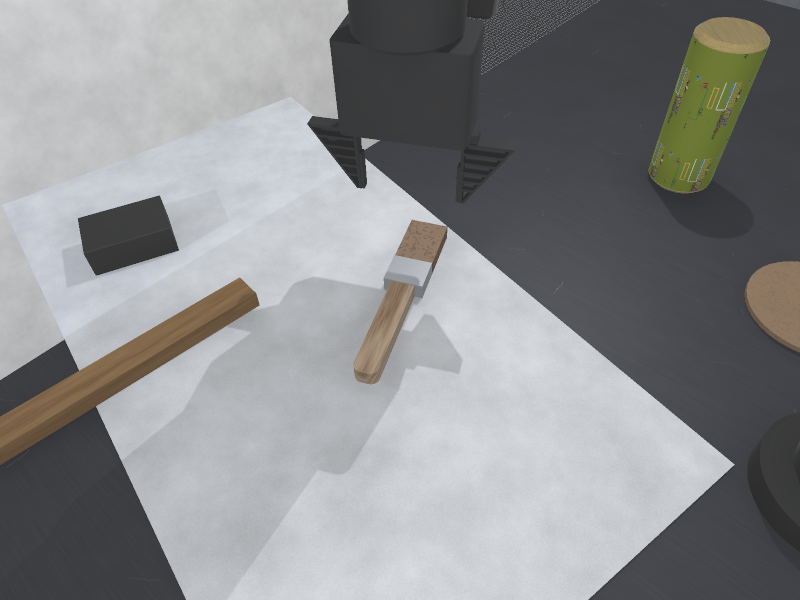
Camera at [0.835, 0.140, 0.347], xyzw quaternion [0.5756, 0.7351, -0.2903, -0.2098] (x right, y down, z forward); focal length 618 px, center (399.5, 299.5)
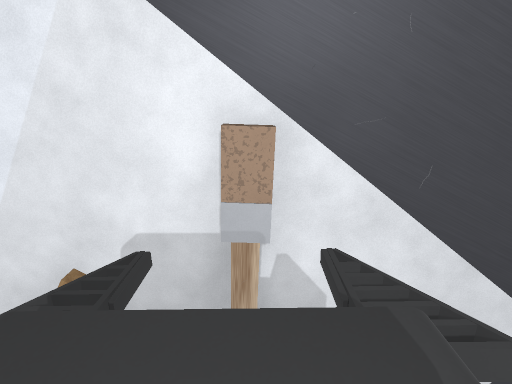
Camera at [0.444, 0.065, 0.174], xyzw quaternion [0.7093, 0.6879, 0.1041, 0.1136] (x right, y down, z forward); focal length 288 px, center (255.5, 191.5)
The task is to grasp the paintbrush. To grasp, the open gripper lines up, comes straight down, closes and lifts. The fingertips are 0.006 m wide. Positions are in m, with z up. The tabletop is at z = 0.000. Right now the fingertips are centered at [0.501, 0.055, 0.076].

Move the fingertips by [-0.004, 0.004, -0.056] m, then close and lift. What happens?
The fingers miss it, and close on air.

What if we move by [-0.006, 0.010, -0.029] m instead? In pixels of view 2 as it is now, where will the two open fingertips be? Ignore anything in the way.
[193, 215] and [330, 212]

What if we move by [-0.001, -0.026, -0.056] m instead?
[141, 206] and [254, 204]

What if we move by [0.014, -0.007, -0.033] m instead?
[164, 248] and [291, 246]

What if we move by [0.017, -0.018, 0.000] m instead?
[115, 296] and [274, 294]

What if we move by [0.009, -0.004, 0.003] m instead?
[142, 282] and [311, 279]

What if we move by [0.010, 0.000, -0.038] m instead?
[181, 237] and [305, 235]

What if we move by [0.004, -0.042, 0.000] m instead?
[47, 269] and [211, 266]
